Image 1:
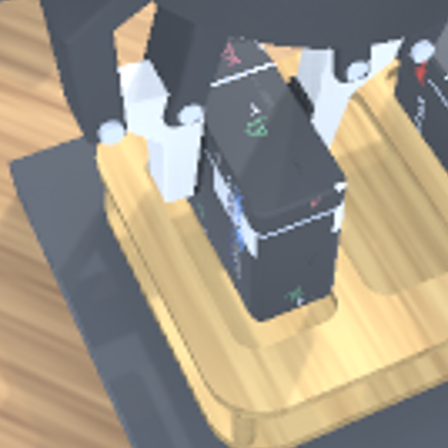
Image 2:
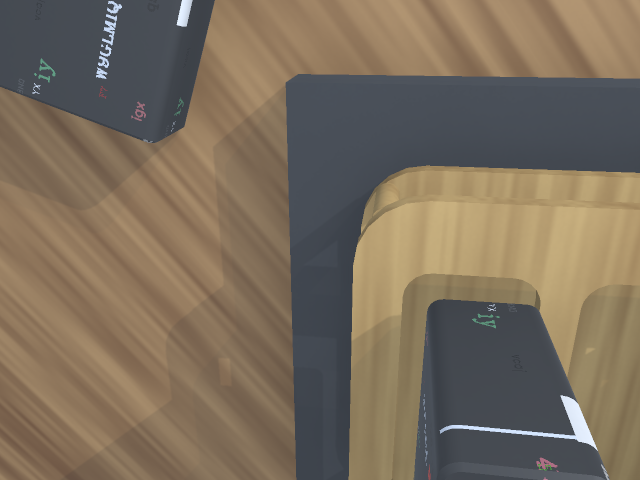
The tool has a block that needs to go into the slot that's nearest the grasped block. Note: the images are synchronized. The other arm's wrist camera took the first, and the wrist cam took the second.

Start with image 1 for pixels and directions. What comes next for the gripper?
It's lined up and straight, so slide it straight in.
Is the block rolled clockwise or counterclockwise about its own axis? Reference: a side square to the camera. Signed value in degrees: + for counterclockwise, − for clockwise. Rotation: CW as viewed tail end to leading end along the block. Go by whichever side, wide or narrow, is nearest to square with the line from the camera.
25
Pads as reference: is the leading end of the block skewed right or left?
right
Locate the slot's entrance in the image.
(238, 233)
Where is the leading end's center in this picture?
(244, 217)
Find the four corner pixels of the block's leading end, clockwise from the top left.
(162, 148), (232, 123), (332, 292), (256, 323)
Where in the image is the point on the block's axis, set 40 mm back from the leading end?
(244, 102)
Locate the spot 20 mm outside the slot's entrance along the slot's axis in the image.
(237, 181)
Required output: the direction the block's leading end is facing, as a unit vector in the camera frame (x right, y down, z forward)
[0.00, 0.50, 0.86]
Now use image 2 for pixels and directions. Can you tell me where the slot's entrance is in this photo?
(458, 405)
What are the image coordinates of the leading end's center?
(469, 420)
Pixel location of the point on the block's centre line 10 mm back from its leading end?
(475, 457)
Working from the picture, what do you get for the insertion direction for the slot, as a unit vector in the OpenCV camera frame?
[0.14, -0.39, 0.91]
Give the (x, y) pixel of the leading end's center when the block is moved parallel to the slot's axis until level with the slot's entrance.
(467, 404)
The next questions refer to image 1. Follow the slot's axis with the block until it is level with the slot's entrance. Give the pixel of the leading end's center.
(244, 229)
